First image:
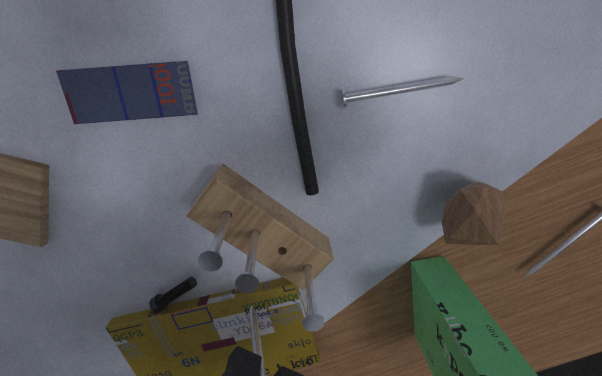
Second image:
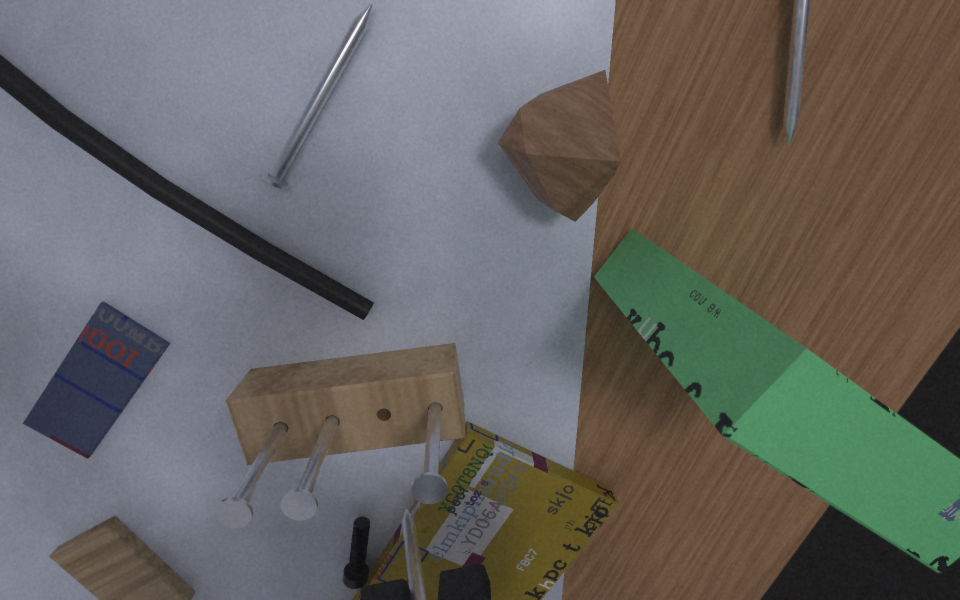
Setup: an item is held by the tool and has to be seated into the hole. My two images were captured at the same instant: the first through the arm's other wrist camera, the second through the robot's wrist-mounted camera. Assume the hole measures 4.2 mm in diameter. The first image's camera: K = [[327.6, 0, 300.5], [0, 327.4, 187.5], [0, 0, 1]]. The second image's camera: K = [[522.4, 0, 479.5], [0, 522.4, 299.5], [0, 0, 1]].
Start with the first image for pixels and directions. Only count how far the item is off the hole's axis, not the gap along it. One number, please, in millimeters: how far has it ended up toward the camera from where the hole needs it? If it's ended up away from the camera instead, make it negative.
-24 mm
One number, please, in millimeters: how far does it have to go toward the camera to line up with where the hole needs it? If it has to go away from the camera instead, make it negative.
+24 mm
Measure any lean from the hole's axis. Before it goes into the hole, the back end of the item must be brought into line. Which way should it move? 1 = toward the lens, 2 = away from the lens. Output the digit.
1
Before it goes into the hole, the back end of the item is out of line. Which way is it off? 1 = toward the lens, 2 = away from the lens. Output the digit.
2
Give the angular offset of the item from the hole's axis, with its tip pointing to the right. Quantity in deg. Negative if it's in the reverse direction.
-11
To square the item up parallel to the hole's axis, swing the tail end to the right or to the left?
left
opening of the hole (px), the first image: (282, 250)
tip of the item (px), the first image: (251, 305)
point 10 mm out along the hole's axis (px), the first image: (282, 263)
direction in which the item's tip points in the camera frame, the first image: [-0.23, -0.43, 0.87]
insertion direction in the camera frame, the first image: [-0.04, -0.38, 0.92]
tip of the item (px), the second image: (406, 509)
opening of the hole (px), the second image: (383, 414)
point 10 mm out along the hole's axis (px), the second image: (379, 434)
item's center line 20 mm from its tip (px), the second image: (413, 558)
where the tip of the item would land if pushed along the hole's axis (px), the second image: (409, 487)
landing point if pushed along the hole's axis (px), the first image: (253, 291)
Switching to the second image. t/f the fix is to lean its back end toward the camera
false
